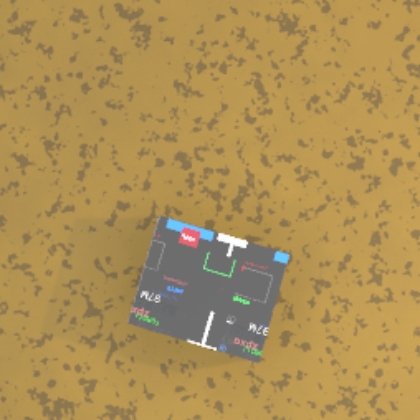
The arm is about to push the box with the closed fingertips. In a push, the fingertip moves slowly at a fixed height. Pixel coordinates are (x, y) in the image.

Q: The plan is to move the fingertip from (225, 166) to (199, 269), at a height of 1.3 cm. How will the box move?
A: It slides, and turns counterclockwise by about 15° (seen from above).
